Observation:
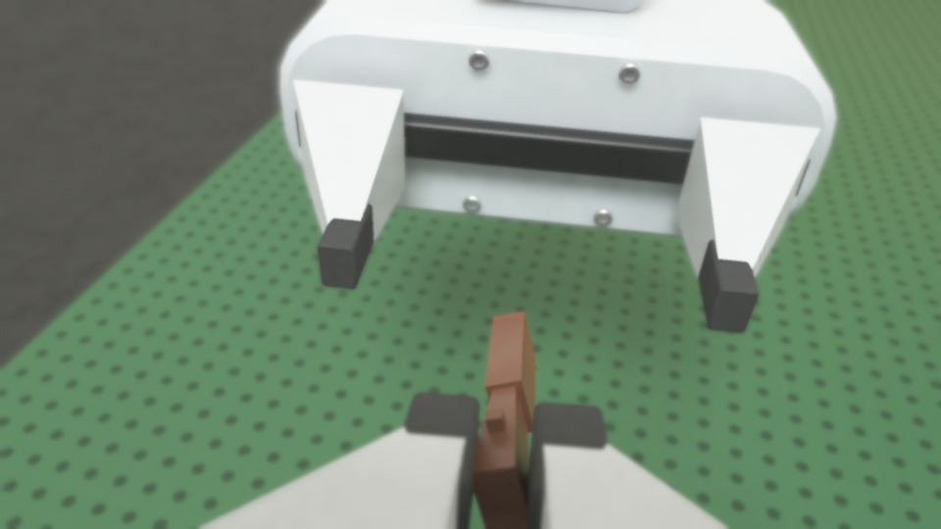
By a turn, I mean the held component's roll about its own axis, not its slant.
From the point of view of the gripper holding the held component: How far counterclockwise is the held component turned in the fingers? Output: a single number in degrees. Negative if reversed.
17
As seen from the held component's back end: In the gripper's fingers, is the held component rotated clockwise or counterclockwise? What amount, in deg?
Counterclockwise, 17 deg
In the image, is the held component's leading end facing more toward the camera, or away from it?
Away
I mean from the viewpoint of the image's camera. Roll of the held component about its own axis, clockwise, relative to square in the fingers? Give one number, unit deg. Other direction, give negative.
-17
